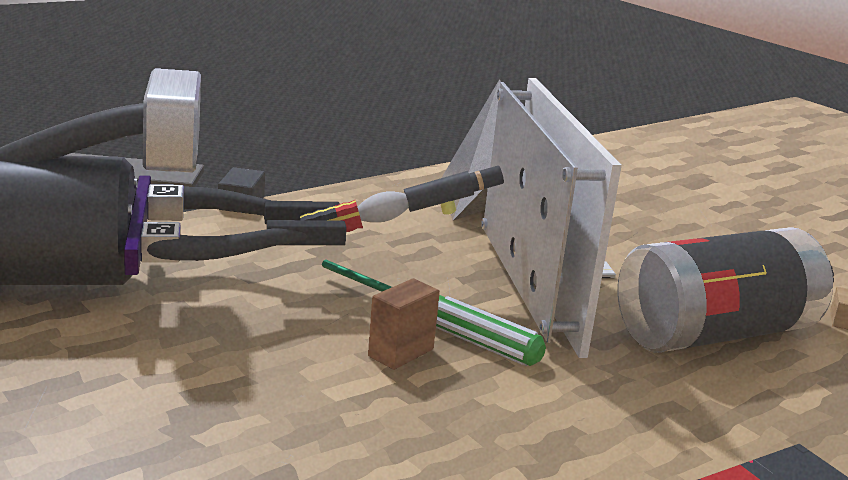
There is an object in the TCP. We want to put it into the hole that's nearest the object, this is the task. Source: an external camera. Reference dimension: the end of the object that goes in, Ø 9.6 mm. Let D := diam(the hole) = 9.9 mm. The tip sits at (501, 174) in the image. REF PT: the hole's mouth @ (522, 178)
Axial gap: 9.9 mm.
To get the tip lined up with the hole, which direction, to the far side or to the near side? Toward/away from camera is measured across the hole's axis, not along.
Near side

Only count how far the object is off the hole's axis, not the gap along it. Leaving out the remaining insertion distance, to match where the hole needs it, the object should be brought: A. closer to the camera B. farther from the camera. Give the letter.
A

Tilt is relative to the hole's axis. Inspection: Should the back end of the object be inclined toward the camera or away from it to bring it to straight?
The back end should be inclined 6° toward the camera.

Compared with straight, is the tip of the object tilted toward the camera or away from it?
The tip is tilted 6° toward the camera.

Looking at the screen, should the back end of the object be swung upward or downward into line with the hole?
upward

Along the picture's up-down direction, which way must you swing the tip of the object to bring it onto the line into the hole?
Downward

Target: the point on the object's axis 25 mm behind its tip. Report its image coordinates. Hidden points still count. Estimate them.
(453, 187)

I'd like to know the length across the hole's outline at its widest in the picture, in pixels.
20 px

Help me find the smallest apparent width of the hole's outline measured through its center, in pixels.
6 px

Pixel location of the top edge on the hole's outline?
(522, 168)

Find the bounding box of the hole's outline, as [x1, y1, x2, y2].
[519, 168, 525, 188]

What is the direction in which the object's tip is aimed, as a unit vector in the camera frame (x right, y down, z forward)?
[0.96, -0.27, 0.07]

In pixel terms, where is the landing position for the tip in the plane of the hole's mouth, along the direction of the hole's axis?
(520, 174)
